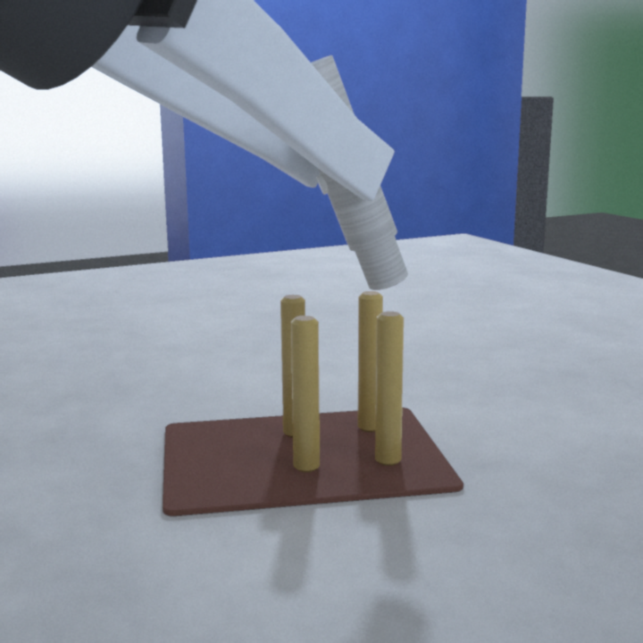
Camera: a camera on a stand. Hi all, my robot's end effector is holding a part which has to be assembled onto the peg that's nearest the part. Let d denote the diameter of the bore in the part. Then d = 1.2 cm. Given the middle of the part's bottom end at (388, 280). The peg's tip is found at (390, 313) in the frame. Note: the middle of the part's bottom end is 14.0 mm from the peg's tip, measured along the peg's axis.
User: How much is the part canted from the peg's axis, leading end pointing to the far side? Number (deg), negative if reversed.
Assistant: 7

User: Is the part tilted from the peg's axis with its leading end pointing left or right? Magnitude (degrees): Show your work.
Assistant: Leading end at (388, 280)
30 mm back along its center line: (363, 213)
If it were straight, that would be at (389, 207)
The difference has a component of 26.6 px left
At about 2.53 px/mm, that's 26.6 / 2.53 = 10.5 mm
Its top leans asin(10.5 / 30) = 20° that way, so its leading end points right
So: 20° right

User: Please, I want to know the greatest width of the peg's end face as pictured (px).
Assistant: 19

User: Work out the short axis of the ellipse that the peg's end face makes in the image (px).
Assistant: 5

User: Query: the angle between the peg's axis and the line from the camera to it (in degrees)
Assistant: 75

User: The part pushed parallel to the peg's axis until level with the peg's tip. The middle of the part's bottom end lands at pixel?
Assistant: (388, 314)
